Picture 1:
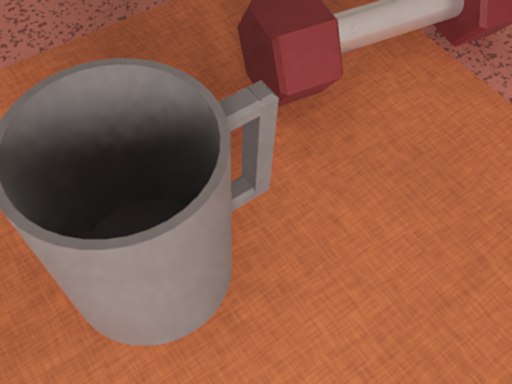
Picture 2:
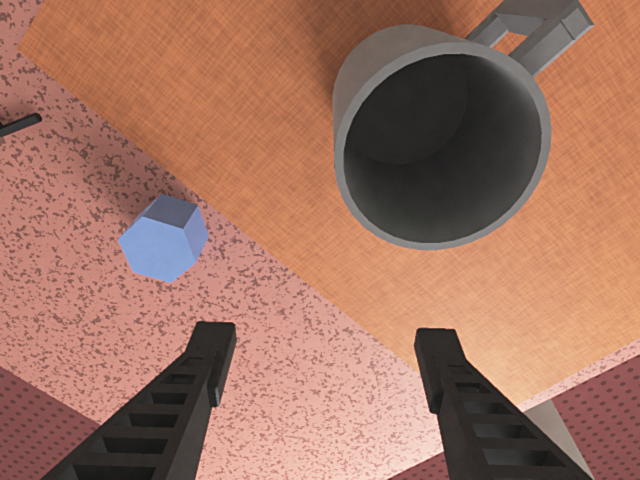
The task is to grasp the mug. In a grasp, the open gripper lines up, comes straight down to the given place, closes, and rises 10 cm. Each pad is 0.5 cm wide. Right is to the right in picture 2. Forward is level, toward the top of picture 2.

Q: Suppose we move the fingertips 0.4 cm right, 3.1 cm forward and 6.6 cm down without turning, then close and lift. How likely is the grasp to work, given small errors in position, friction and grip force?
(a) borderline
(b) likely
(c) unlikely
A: a

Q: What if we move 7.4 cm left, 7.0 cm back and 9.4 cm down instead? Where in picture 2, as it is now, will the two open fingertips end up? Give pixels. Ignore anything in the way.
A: (148, 313) and (240, 315)

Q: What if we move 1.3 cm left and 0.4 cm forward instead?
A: (191, 321) and (372, 326)
